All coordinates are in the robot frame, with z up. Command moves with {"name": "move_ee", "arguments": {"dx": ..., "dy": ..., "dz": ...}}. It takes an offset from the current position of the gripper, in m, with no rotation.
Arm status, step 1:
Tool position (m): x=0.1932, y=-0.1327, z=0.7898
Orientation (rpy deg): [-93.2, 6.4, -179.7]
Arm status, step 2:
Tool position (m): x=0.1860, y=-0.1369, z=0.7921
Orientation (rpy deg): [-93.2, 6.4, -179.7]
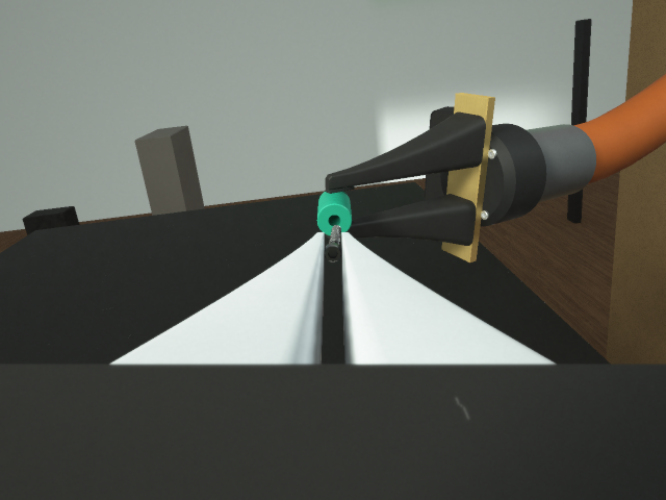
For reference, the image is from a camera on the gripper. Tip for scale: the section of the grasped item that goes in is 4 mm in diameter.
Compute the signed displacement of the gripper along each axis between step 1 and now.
x=-0.0072, y=-0.0042, z=0.0023
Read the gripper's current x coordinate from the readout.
0.1860
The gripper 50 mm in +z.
{"name": "move_ee", "arguments": {"dx": 0.0000, "dy": 0.0000, "dz": 0.0500}}
